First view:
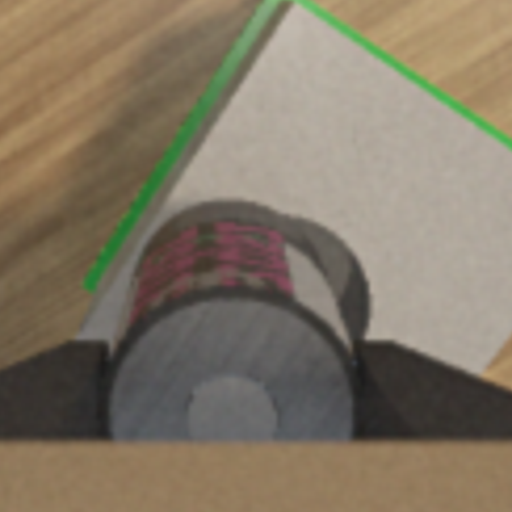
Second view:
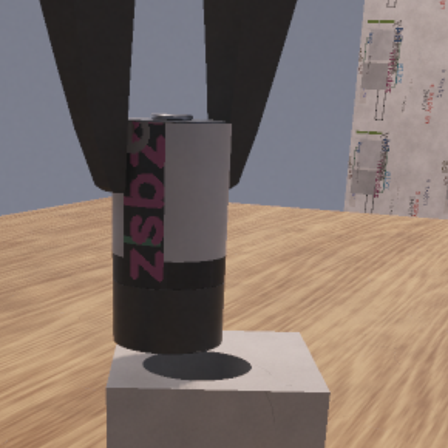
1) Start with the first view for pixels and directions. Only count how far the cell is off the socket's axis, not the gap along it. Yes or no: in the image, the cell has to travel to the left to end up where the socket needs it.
No
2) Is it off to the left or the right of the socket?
left
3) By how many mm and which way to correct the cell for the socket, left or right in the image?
8 mm right
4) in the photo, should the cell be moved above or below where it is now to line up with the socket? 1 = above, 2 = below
2
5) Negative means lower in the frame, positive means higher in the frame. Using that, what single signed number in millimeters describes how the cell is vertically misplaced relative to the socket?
+4 mm
